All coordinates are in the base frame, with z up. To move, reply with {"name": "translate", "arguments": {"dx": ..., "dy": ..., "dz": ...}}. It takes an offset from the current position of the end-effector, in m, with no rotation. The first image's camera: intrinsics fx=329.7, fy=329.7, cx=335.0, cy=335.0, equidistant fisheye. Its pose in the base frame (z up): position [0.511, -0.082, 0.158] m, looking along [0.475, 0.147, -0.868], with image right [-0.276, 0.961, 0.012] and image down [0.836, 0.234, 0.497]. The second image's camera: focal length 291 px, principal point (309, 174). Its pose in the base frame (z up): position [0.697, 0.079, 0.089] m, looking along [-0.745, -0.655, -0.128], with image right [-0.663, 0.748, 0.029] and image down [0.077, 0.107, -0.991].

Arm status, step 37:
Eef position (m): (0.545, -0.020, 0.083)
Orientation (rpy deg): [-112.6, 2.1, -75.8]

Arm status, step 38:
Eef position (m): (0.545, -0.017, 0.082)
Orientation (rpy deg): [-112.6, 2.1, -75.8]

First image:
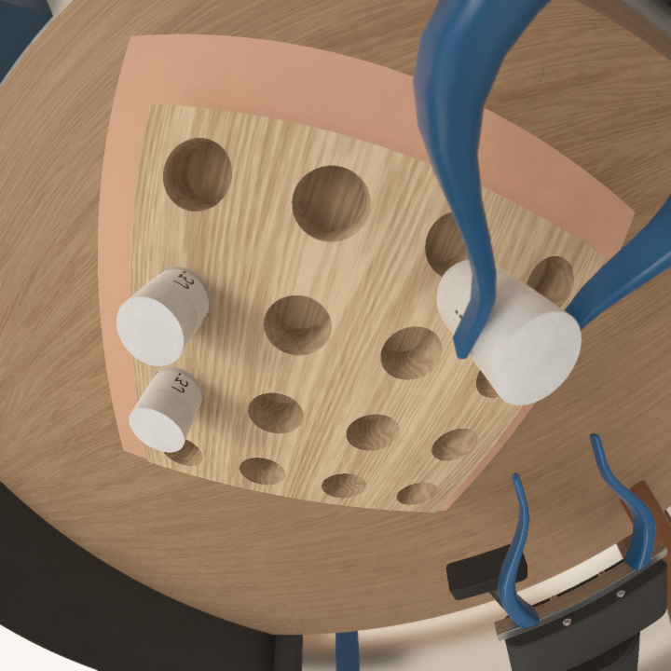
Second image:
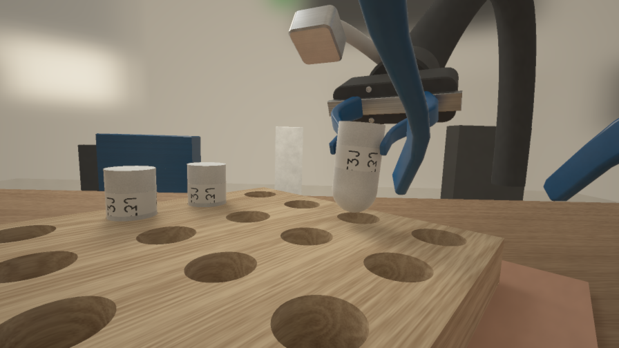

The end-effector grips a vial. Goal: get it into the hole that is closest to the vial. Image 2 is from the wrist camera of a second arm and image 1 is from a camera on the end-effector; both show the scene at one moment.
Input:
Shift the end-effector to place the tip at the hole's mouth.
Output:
{"name": "translate", "arguments": {"dx": -0.014, "dy": -0.003, "dz": -0.008}}
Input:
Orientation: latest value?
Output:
[-112.6, 2.1, -75.8]
